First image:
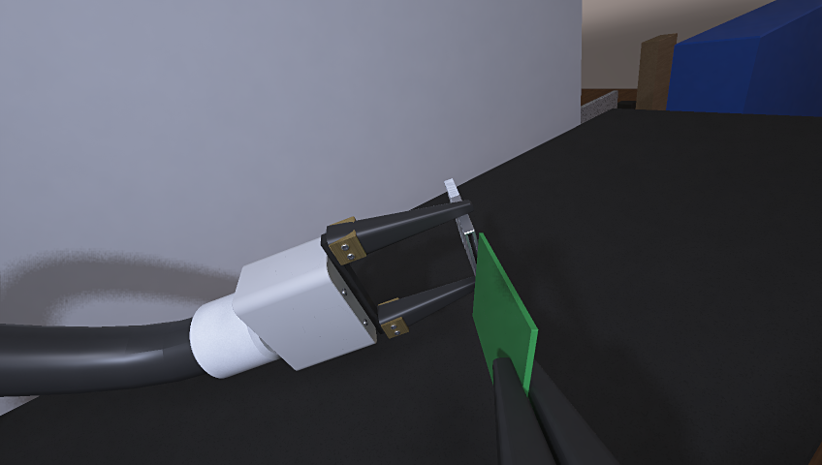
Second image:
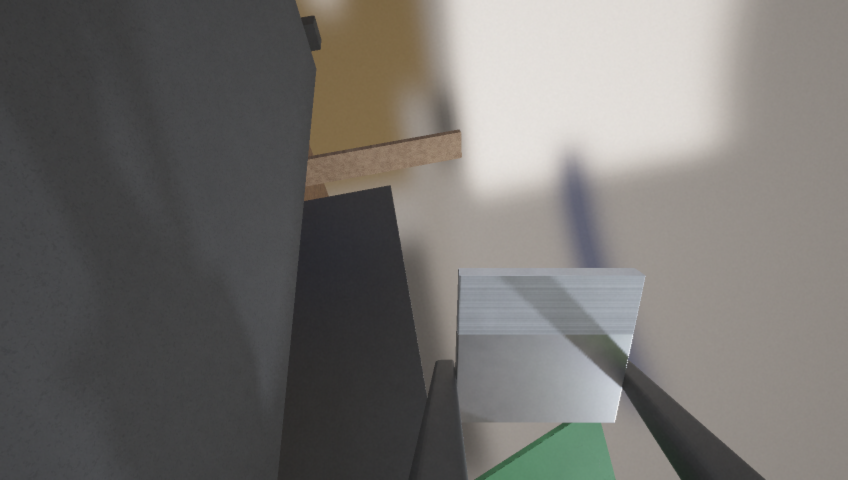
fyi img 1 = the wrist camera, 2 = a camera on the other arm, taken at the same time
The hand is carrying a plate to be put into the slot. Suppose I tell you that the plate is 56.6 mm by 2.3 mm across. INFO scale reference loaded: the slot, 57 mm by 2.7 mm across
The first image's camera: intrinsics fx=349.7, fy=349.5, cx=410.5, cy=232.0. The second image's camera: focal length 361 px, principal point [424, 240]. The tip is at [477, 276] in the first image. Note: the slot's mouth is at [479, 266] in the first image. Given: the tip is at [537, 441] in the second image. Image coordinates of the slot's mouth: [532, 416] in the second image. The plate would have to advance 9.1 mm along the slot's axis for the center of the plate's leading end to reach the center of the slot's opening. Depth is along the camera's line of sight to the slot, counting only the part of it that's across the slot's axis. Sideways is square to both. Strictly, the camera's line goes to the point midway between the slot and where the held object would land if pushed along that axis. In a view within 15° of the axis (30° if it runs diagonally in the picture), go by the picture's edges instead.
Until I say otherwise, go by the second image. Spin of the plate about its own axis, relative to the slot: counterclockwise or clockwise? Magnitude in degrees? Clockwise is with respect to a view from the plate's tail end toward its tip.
20° clockwise

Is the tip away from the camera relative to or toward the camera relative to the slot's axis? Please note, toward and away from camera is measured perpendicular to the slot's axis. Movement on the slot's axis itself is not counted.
Toward

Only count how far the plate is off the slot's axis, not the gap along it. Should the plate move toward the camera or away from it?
away

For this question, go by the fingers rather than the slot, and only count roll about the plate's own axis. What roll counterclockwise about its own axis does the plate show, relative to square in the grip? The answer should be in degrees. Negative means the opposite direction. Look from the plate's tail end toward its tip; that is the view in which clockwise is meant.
0

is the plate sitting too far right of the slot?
yes

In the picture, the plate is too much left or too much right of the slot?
Too much right

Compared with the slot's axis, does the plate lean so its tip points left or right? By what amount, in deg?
18° left

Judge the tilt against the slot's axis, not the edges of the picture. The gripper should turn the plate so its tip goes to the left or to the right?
So the tip goes to the right.
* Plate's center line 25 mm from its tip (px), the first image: [485, 297]
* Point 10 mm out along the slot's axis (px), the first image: [483, 277]
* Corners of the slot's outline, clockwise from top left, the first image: [467, 235], [472, 233], [488, 293], [484, 294]
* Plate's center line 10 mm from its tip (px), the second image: [543, 460]
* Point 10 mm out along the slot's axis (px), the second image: [530, 436]
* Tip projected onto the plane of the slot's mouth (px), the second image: [539, 423]
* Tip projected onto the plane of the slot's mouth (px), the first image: [473, 266]

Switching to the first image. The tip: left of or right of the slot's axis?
Left

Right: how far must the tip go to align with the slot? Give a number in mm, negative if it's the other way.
3.1

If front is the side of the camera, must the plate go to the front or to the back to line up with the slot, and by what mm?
To the back, 2.0 mm.
